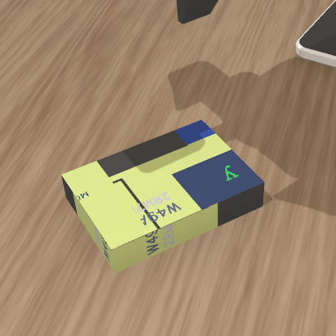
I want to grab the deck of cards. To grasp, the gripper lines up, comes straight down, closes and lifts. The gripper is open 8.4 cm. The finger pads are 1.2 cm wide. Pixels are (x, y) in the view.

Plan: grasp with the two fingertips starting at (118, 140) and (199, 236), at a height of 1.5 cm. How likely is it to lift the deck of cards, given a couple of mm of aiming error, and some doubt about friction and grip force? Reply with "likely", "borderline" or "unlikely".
borderline
